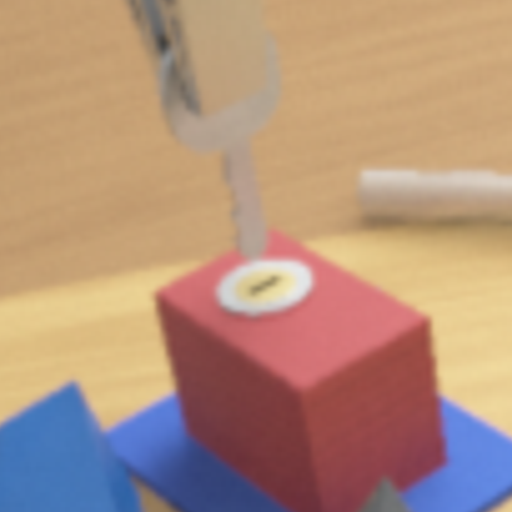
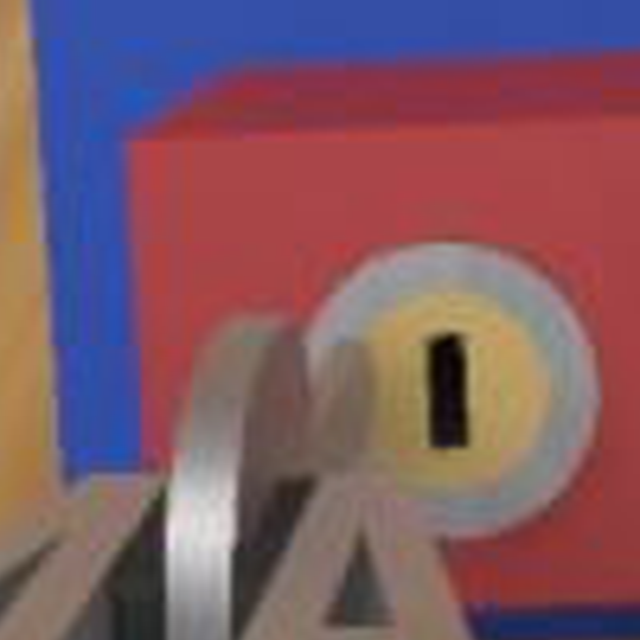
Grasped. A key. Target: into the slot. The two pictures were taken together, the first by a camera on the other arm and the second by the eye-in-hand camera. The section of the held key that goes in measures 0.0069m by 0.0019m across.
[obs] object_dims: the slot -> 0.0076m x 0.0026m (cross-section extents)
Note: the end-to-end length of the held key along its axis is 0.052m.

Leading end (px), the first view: (254, 258)
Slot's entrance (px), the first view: (264, 285)
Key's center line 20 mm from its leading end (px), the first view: (237, 173)
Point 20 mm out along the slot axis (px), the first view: (249, 200)
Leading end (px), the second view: (358, 381)
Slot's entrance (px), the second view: (447, 391)
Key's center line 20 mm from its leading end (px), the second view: (310, 472)
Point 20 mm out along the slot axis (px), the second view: (414, 476)
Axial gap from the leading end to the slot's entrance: 3 mm
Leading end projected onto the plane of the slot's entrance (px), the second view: (365, 368)
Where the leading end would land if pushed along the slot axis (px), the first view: (257, 273)
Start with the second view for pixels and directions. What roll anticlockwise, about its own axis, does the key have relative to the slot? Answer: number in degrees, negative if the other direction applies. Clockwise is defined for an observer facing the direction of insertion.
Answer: -3
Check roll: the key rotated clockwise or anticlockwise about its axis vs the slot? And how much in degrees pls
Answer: 3° clockwise
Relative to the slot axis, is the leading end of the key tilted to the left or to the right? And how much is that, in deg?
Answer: 0°
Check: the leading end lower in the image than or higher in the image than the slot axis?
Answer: Higher
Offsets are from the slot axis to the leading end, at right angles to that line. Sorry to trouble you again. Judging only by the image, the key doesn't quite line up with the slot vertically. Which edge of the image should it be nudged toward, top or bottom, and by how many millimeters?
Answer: Bottom, 1 mm
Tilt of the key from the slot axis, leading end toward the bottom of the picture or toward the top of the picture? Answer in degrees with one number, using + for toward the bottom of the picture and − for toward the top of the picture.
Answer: -1
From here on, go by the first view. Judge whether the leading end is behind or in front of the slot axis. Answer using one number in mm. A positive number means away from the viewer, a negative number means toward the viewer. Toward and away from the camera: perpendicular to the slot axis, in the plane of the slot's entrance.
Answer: +5
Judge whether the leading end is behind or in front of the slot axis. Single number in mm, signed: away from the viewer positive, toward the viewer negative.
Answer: +5
